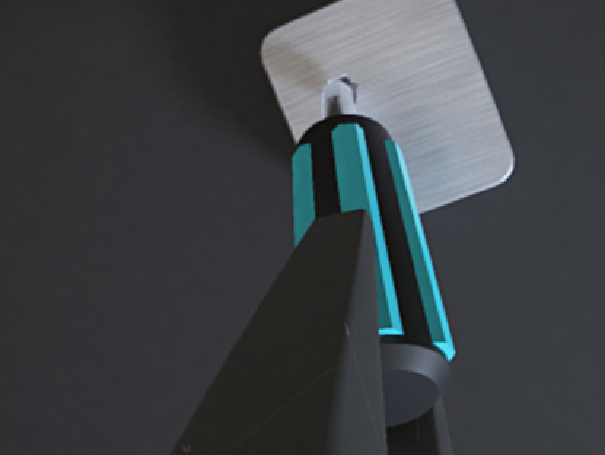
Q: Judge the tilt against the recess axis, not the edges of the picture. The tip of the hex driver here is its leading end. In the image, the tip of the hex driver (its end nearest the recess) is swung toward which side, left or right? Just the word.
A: left
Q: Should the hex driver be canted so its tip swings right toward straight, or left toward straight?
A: Right
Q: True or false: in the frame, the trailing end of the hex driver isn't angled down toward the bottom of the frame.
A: False
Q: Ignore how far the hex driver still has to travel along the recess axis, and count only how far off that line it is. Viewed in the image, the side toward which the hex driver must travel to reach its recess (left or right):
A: Right
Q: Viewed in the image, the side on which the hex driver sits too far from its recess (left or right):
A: Left
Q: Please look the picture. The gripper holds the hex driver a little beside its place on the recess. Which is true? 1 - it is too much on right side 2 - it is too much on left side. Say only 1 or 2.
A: 2
